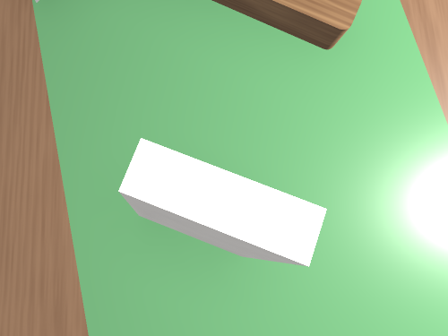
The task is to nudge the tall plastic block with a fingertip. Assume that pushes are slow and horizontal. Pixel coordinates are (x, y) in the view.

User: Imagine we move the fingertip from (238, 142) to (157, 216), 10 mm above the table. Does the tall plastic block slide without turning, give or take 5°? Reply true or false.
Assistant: false
